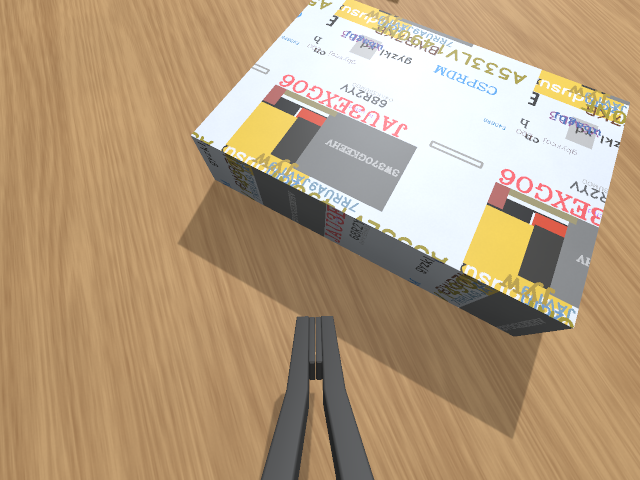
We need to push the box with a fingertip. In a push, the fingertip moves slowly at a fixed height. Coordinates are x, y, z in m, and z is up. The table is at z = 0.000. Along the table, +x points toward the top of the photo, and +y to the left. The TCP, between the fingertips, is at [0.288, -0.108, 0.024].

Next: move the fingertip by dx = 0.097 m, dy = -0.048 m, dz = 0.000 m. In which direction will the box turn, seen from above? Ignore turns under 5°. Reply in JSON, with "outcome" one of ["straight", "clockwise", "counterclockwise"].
{"outcome": "straight"}

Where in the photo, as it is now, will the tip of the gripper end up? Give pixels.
[411, 127]

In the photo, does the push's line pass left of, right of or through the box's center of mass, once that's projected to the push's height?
Through it

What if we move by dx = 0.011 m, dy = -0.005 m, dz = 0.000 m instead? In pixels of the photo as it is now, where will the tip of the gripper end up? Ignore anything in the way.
[328, 297]

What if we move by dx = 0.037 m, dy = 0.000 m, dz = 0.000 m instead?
[315, 237]
